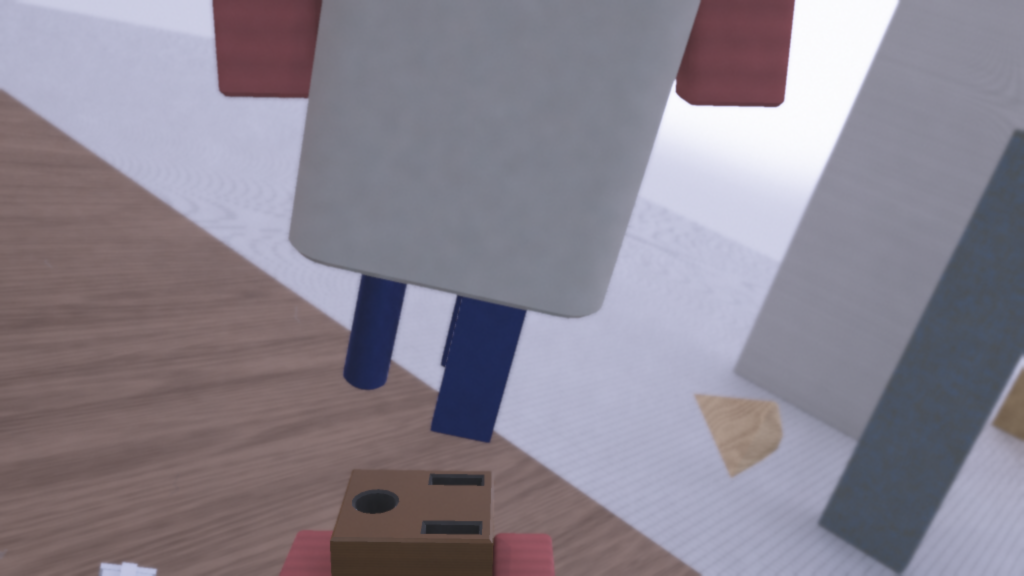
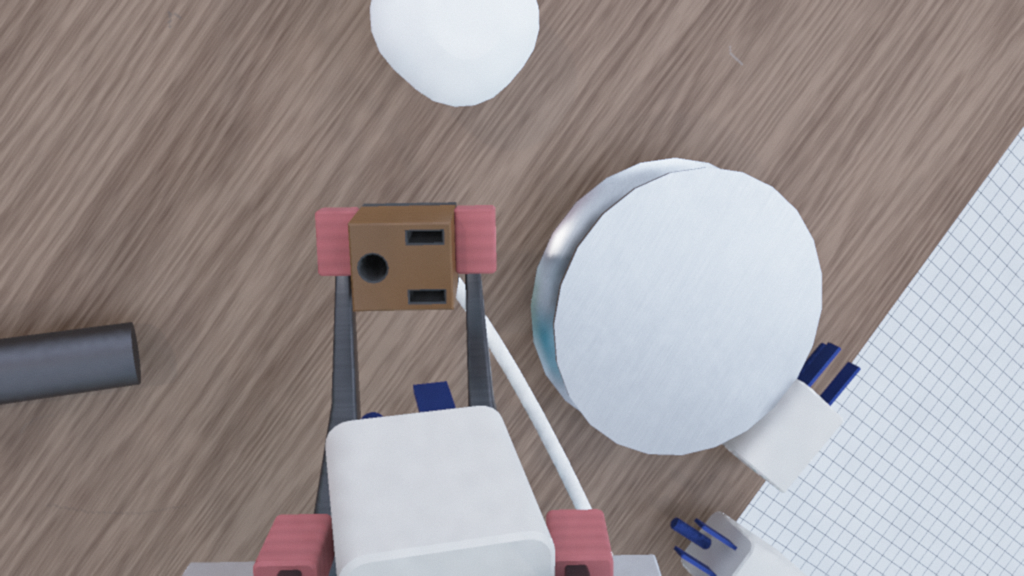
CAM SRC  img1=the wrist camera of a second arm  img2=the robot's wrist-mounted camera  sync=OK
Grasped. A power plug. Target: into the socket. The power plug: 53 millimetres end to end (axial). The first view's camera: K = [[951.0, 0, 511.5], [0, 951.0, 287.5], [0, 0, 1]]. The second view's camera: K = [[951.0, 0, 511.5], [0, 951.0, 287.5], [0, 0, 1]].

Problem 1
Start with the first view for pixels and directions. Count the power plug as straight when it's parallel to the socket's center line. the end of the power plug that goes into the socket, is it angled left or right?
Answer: left
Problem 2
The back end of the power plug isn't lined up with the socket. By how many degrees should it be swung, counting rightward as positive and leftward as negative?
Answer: -11.4°
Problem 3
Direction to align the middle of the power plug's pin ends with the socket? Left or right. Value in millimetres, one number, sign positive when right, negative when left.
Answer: -0.1
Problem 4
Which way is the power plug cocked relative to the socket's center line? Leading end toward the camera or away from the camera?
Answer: Away
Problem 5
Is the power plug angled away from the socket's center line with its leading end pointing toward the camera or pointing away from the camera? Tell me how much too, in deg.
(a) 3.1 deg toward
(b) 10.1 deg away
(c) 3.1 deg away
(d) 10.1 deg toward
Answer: b
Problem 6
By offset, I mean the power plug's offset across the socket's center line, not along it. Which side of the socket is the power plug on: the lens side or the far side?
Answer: the lens side
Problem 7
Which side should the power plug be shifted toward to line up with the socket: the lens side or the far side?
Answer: the far side
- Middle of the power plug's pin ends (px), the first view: [417, 391]
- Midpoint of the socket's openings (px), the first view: [417, 501]
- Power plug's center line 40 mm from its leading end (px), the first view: [501, 28]
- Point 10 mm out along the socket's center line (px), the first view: [416, 437]
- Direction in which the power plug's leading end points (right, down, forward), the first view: [-0.23, 0.87, 0.44]
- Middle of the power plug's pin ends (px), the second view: [403, 418]
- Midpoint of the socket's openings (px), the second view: [401, 267]
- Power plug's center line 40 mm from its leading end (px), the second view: [436, 557]
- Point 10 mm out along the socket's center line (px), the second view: [395, 280]
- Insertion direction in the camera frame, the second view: [-0.01, -0.26, 0.96]
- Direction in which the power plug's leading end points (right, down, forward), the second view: [-0.22, -0.40, 0.89]
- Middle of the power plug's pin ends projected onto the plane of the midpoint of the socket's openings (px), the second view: [416, 368]
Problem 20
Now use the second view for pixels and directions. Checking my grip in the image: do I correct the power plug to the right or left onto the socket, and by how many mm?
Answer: Left, 9.6 mm
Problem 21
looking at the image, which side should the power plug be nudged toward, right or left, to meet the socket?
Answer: left
